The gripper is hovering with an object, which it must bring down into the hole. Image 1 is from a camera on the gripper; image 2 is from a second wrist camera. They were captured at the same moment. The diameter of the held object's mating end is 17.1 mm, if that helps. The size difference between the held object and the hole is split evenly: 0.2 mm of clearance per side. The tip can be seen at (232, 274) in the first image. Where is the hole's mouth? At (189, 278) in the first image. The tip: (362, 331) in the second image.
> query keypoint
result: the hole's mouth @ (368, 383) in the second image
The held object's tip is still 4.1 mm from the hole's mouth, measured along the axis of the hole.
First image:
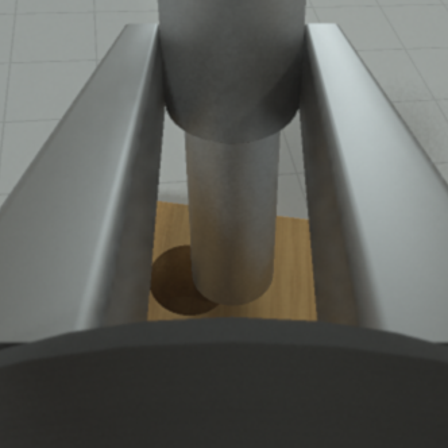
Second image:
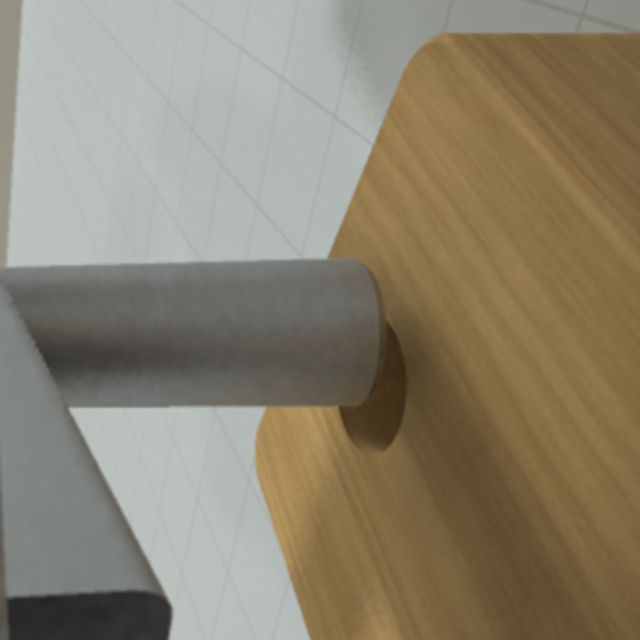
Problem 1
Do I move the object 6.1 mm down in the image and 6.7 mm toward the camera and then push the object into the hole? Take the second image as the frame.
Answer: No. That move goes the wrong way. Tilt the object's rear end 8 deg toward the camera, pivoting on its tip. Shift the object 6.1 mm down in the image and 6.7 mm away from the camera. Then slide it straight in.
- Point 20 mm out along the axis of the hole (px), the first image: (194, 220)
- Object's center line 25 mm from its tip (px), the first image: (232, 188)
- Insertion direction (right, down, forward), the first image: [-0.10, 0.76, 0.64]
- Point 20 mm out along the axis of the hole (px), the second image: (204, 383)
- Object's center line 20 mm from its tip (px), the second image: (182, 334)
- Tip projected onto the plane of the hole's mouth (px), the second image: (397, 332)
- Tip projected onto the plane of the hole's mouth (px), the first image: (230, 285)
